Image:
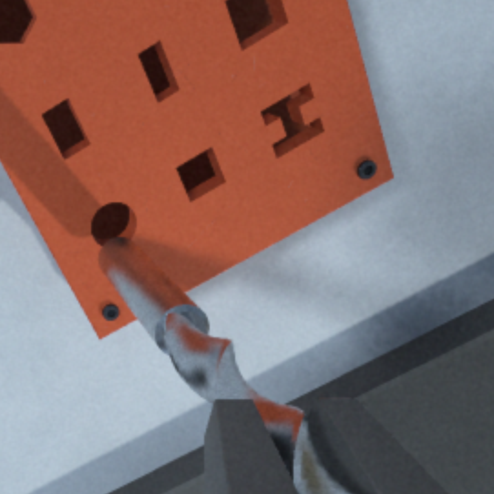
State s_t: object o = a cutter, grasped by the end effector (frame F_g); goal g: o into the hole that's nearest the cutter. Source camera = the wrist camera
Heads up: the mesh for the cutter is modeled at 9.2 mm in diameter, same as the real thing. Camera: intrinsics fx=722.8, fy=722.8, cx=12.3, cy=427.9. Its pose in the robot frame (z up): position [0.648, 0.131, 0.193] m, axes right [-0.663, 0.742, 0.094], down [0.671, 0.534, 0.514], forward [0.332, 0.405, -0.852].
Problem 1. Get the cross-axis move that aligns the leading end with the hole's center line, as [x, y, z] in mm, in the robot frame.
[-3.9, -3.2, 0.0]

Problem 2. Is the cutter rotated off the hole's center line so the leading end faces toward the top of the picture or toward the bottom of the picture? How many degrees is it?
3 deg down

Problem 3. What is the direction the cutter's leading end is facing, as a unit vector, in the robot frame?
[0.04, 0.03, -1.00]

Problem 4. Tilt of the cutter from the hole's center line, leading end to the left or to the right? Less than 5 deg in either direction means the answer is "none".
none

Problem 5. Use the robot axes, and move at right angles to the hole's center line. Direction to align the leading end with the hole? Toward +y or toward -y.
-y

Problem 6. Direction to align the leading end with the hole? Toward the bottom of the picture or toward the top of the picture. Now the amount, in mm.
5 mm up

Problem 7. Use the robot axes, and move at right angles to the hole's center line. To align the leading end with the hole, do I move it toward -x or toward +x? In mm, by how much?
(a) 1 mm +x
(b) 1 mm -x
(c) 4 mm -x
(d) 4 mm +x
c

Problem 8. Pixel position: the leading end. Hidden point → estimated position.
(117, 256)

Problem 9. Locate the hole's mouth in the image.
(113, 225)

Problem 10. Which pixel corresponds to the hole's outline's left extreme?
(90, 226)

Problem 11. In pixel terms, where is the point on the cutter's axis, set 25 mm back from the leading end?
(147, 291)

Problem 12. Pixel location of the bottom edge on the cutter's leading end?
(116, 272)

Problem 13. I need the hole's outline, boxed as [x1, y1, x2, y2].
[90, 202, 136, 248]

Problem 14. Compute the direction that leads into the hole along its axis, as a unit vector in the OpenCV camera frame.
[-0.09, -0.51, 0.85]

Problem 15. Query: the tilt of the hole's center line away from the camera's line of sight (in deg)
20

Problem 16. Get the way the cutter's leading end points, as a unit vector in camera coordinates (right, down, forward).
[-0.10, -0.47, 0.88]

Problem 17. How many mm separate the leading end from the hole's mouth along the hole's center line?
6 mm

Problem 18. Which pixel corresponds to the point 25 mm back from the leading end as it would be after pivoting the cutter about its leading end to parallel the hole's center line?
(146, 297)

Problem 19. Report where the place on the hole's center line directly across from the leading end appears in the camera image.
(120, 233)

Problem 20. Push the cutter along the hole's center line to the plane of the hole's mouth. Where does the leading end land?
(111, 247)

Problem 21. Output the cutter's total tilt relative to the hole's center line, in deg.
3
